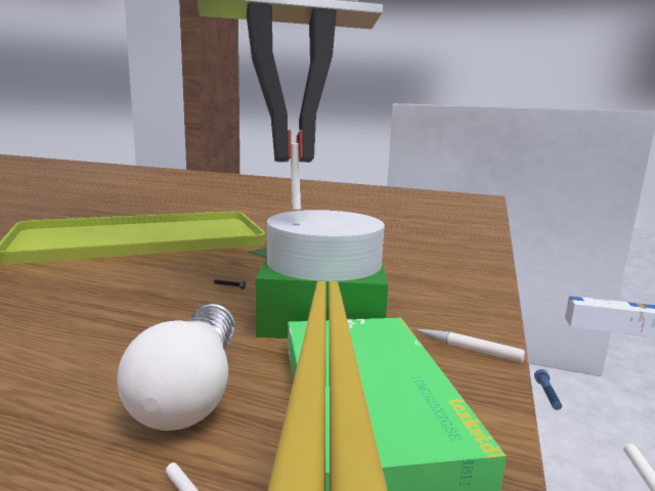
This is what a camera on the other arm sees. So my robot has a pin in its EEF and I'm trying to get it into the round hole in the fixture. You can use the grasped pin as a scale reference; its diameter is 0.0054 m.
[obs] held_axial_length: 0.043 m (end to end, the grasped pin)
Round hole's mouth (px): [296, 224]
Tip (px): [296, 208]
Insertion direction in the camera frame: [-0.04, 0.96, 0.27]
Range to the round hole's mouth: 32.2 cm
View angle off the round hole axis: 77 degrees
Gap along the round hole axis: 11.1 mm
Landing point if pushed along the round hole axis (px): [296, 224]
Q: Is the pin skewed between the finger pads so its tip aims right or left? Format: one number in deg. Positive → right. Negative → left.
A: 3
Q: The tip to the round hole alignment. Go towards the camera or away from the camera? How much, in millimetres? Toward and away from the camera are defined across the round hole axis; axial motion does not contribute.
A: Hard to tell from this view: somewhere between 7.0 mm towards and 6.0 mm away. A closer look or another angle would help.
